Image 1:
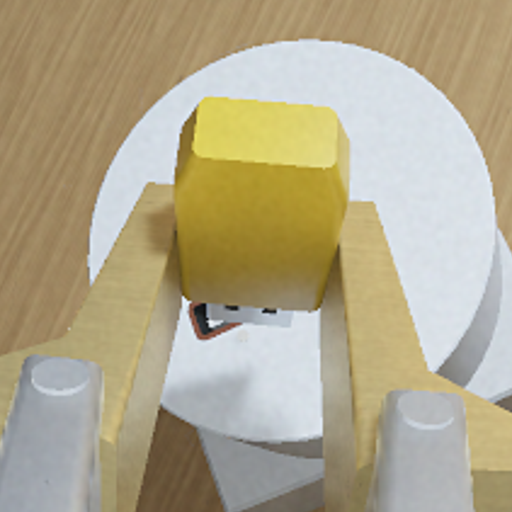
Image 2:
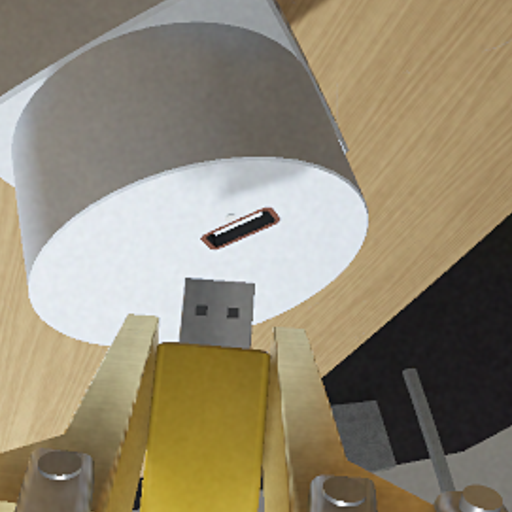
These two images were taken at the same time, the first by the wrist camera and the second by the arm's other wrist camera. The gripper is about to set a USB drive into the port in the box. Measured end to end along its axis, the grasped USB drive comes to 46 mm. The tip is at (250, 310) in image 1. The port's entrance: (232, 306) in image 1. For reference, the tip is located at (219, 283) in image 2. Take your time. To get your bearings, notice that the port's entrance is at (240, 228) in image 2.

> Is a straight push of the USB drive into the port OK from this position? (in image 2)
Not yet. Tilt the USB drive's back end 20 degrees right and 8 degrees to the near side, pivoting on its tip. Twist it 24 degrees counterclockwise, as seen from its back end. Move the USB drive 6.3 mm right and 4.8 mm to the far side. Then guide it straight in.
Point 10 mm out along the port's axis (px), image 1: (211, 290)
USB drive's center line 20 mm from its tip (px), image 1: (256, 247)
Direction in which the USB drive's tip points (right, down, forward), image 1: [0.01, 0.46, 0.89]
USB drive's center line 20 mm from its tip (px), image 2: (209, 398)
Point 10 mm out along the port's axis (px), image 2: (255, 275)
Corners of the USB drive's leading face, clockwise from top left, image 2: (184, 276), (255, 282), (253, 290), (185, 284)
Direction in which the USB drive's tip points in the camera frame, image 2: [0.10, -0.98, 0.19]
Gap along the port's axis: 12.0 mm
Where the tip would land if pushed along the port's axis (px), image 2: (203, 225)
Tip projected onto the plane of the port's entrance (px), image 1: (272, 328)

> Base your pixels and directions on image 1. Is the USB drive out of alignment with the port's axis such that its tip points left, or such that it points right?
Left
